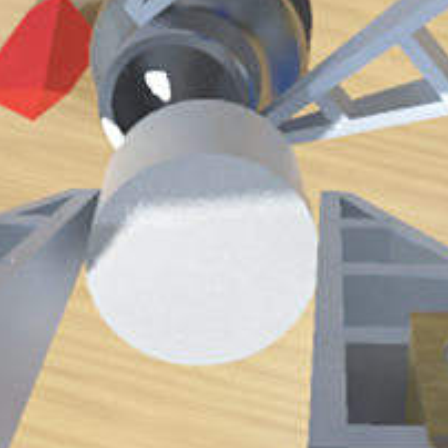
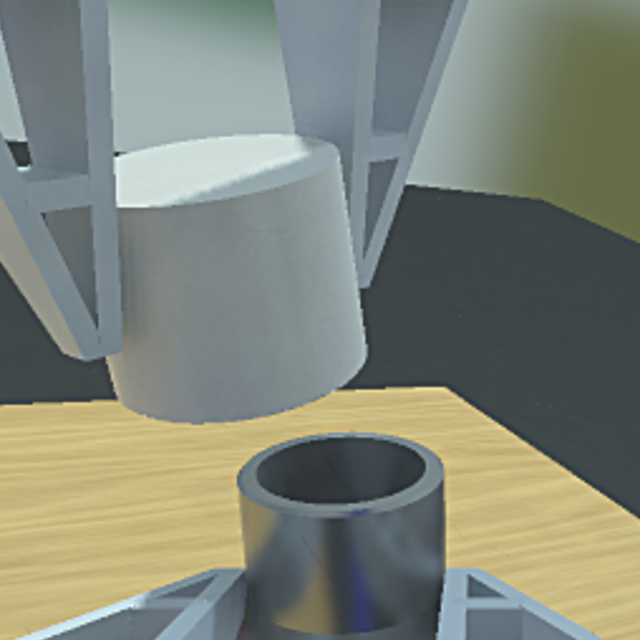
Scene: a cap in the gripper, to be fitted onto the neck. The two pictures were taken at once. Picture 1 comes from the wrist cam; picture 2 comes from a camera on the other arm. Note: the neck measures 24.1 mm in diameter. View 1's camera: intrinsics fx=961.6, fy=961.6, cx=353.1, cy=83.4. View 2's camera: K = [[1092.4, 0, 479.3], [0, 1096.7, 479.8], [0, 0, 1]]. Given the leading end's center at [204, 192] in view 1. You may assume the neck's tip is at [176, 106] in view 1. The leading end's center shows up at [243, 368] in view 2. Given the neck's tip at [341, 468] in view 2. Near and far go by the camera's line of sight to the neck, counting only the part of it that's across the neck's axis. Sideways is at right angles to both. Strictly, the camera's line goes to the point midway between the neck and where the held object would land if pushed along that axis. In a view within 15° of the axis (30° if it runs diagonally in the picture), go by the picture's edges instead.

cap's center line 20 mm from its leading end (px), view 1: [204, 253]
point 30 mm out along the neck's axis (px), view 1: [137, 179]
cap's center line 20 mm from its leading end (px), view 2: [207, 192]
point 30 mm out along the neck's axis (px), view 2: [326, 205]
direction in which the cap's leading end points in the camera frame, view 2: [0.08, 0.86, 0.50]
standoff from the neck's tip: 12 mm
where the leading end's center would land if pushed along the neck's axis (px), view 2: [252, 462]
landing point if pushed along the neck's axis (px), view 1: [214, 164]

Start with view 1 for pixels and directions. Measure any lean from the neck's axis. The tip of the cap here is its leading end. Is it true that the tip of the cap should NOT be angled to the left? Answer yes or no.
yes

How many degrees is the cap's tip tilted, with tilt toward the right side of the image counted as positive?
-7°

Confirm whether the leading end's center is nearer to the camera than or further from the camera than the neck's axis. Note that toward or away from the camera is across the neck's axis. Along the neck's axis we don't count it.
further

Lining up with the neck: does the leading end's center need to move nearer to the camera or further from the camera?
nearer

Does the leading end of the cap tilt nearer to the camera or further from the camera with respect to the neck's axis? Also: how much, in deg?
further, 3 degrees

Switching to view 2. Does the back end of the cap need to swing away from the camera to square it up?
Yes

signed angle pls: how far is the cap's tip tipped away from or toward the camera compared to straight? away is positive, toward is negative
+5°

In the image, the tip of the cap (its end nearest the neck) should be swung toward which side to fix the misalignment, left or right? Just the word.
left

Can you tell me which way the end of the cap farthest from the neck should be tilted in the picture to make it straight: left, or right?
Right

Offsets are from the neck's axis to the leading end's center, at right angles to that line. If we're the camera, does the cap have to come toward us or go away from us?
toward us

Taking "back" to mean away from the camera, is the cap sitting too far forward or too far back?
too far back
